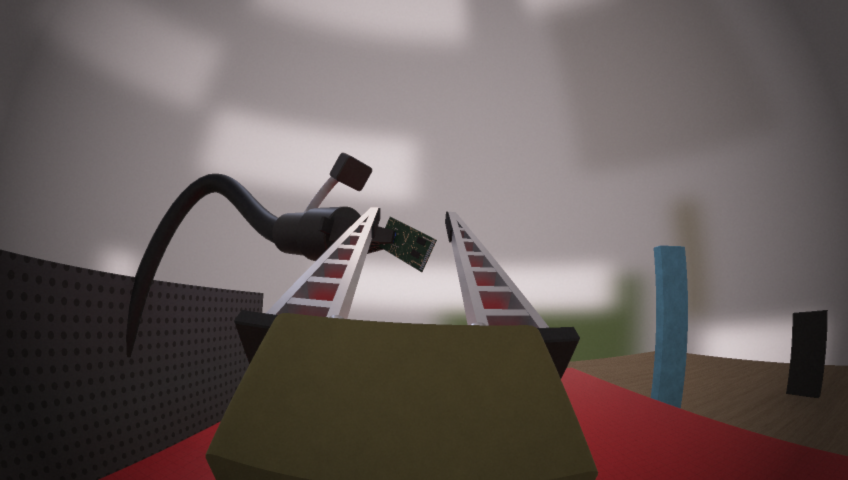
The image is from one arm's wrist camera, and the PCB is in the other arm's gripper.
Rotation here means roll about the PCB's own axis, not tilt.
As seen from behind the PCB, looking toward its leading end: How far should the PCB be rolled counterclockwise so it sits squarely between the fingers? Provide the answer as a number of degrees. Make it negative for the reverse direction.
7
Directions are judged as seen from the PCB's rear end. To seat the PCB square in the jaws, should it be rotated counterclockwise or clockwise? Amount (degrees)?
counterclockwise, 7°
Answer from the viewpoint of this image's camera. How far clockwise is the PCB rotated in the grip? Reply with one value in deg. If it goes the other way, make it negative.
-7
